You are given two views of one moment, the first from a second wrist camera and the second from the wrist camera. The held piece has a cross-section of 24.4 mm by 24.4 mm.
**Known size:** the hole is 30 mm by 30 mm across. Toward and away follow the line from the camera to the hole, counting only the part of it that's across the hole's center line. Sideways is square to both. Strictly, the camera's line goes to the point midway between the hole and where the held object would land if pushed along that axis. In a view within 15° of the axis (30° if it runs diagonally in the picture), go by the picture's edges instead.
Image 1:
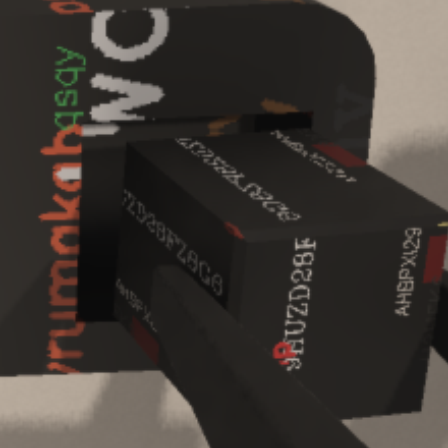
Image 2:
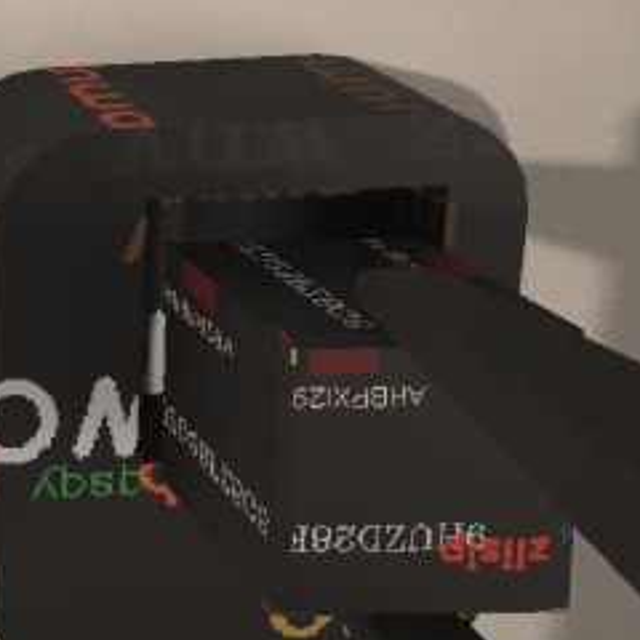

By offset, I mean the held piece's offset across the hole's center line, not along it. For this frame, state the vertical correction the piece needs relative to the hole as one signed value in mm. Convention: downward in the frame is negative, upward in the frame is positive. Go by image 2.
+2.3 mm
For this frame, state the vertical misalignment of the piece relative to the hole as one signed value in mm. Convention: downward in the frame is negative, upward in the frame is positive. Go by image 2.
-2.3 mm
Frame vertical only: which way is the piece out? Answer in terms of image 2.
Toward the bottom
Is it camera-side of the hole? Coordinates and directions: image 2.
Yes.
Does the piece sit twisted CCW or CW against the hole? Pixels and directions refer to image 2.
It sits twisted 1.7° CW.
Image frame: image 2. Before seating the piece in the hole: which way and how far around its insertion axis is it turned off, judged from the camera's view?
clockwise 1.7°
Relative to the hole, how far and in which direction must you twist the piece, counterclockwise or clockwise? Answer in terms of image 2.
Twist it 1.7° counterclockwise.
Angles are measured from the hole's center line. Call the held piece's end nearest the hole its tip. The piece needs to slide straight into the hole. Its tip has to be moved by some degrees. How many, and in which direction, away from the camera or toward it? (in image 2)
4.5 degrees, toward the camera.
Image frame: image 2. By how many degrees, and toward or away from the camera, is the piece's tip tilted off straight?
4.5 degrees, away from the camera.
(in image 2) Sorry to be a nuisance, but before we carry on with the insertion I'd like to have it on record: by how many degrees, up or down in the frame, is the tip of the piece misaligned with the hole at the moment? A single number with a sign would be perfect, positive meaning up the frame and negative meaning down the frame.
-4.2°
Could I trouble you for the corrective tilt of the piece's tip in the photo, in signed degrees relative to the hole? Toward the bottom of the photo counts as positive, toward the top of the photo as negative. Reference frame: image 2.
-4.2°
